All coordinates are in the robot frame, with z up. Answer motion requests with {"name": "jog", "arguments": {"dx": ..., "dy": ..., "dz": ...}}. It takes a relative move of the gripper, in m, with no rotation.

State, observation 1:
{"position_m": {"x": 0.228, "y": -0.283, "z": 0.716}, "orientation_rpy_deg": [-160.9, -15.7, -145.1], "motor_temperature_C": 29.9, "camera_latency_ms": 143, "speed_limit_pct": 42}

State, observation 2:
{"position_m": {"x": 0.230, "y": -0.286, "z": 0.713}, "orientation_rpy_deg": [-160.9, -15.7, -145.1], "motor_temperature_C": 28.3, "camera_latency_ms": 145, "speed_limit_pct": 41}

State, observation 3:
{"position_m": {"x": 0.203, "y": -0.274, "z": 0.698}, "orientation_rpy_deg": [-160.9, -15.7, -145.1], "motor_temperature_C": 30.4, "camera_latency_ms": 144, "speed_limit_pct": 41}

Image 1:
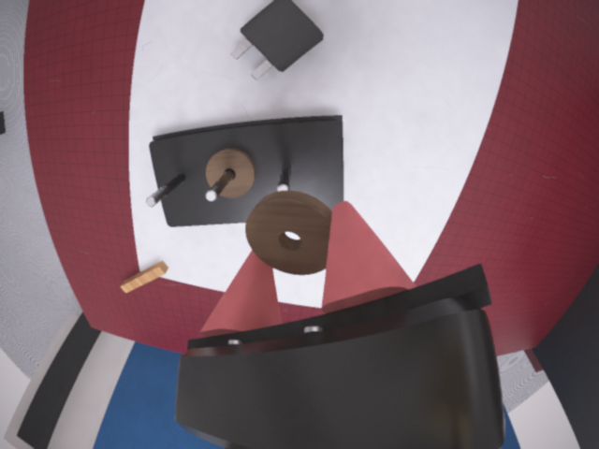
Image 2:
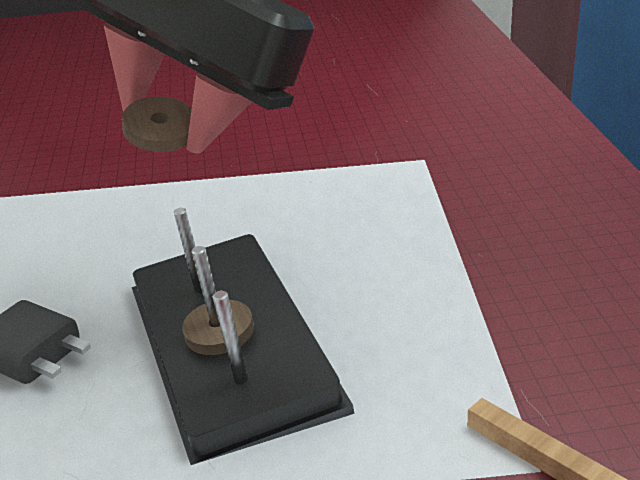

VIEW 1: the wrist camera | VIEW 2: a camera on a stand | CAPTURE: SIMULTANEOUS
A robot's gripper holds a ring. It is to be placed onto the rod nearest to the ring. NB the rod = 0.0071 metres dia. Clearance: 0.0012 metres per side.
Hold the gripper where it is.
{"name": "jog", "arguments": {"dx": 0.000, "dy": 0.000, "dz": 0.000}}

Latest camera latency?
144 ms

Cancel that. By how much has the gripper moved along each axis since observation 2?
{"x": -0.027, "y": 0.012, "z": -0.015}
